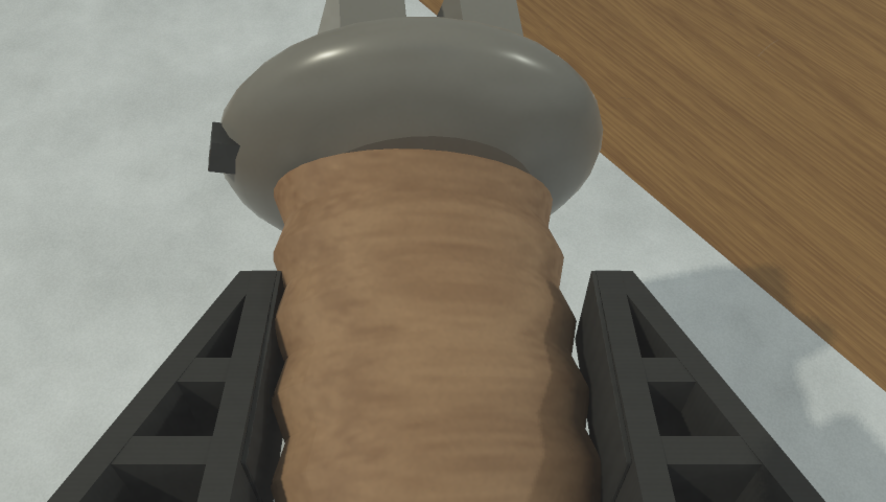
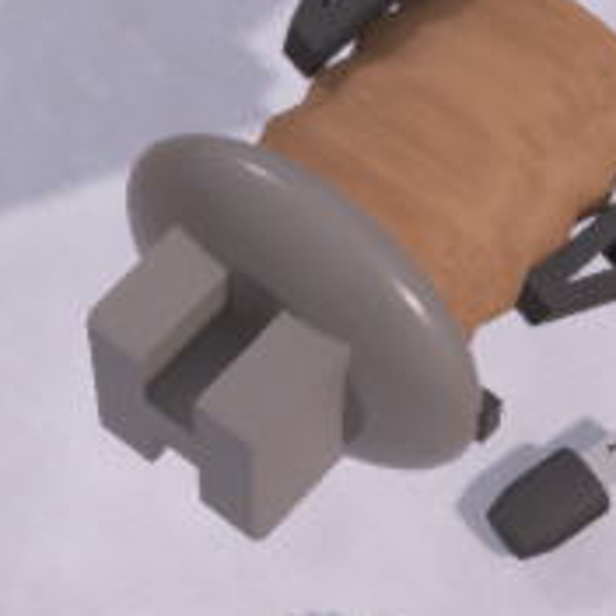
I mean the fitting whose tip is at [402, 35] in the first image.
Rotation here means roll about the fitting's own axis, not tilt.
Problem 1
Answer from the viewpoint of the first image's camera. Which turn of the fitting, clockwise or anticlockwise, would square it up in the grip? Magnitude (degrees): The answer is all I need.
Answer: 19° anticlockwise
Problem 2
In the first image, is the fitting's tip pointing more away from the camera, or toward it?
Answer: away
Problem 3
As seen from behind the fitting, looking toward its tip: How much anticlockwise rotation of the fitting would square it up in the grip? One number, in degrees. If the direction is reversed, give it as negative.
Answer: 19
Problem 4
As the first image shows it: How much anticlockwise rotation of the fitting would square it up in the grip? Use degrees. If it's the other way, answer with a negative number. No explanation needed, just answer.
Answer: 19
